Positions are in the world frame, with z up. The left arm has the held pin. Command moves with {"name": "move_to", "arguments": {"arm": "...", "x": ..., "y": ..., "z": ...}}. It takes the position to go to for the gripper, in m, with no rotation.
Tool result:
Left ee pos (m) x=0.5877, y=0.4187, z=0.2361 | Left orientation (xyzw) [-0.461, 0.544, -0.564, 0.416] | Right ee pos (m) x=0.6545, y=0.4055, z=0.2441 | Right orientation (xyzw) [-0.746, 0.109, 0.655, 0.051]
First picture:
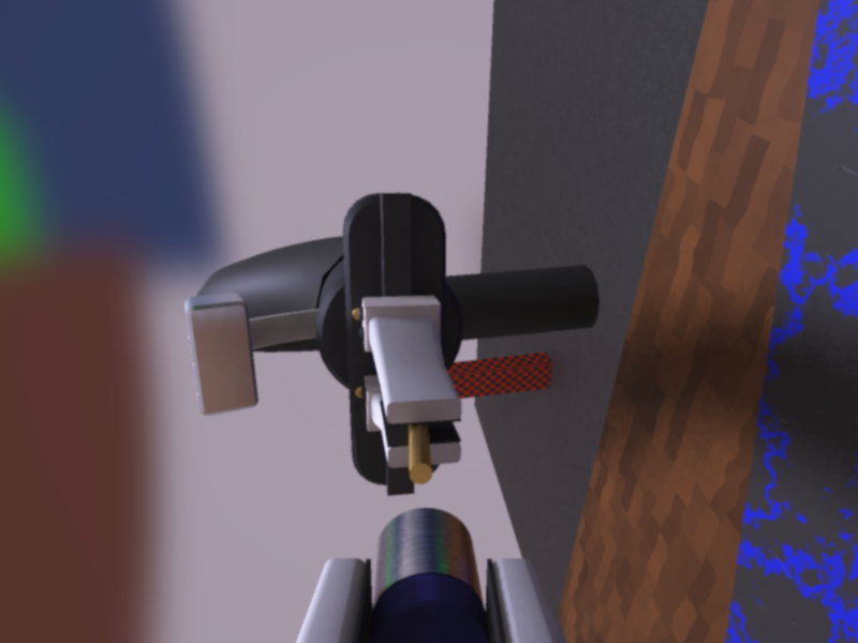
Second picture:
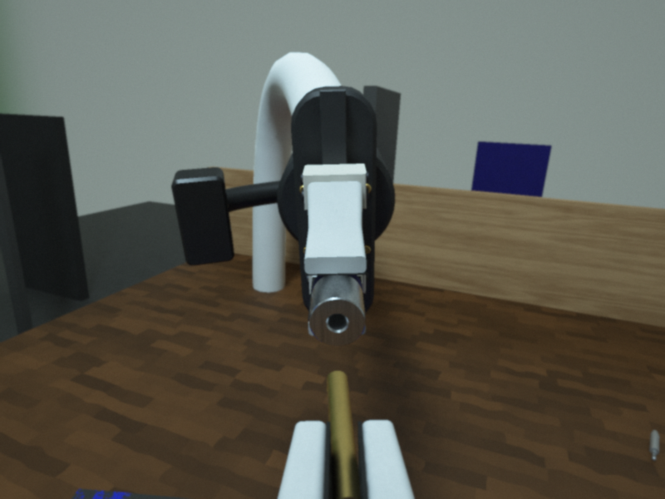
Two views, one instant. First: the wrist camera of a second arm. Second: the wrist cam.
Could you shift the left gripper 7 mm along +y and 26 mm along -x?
{"name": "move_to", "arguments": {"arm": "left", "x": 0.5617, "y": 0.4257, "z": 0.2361}}
